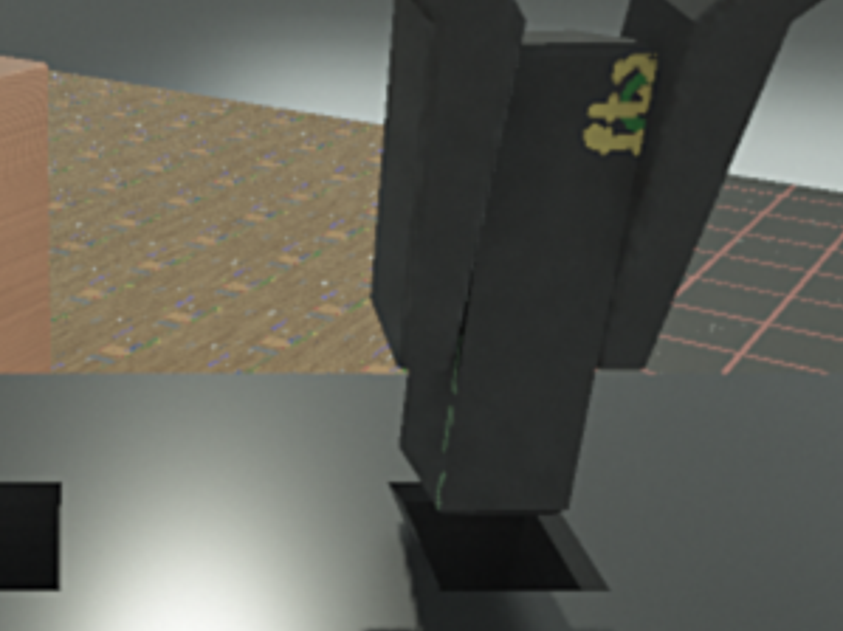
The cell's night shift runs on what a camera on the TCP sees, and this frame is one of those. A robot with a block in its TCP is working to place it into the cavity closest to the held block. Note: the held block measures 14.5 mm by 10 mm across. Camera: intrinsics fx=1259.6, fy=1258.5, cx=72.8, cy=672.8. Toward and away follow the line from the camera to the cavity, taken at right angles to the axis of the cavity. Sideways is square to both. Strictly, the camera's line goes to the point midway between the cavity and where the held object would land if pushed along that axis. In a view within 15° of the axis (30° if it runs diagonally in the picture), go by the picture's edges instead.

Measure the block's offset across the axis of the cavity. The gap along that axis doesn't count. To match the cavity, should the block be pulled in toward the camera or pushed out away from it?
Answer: Pushed out
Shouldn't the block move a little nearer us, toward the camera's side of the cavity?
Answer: No
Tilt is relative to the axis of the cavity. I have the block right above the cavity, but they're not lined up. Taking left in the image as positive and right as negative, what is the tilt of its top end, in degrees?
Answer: 3°
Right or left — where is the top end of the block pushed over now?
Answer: It is pushed over to the left.
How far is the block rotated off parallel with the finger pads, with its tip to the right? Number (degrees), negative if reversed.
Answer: 1
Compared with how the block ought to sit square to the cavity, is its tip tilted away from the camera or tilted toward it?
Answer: Toward it
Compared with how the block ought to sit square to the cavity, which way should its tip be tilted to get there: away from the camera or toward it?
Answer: Away from the camera
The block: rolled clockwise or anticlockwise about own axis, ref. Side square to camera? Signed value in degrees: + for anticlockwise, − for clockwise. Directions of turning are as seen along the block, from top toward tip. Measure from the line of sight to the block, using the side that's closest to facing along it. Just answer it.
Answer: 18
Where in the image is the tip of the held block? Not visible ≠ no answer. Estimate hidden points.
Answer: [477, 485]
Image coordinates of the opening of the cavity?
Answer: [491, 532]
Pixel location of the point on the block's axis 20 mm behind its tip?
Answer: [515, 235]
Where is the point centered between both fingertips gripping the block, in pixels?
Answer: [501, 330]
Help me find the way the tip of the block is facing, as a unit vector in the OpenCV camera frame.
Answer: [0.01, 0.87, 0.50]
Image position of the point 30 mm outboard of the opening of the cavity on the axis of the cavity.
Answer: [574, 167]
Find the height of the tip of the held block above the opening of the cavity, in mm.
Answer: 4.7
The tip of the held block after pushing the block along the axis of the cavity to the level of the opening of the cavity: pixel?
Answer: [466, 534]
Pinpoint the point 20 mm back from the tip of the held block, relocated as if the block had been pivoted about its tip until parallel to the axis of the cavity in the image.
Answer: [528, 243]
